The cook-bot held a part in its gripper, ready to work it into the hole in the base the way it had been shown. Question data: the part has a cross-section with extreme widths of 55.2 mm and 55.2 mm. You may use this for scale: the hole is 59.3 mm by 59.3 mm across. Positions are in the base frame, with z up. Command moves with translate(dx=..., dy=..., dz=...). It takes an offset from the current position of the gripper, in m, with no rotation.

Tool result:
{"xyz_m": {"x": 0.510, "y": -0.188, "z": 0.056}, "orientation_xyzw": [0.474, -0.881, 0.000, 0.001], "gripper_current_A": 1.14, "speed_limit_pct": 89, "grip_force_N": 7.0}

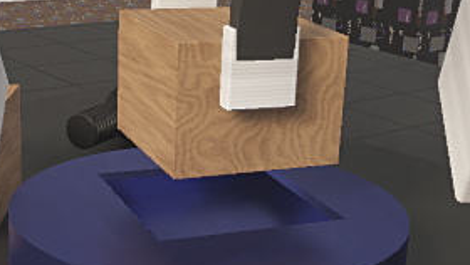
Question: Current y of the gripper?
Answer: -0.188
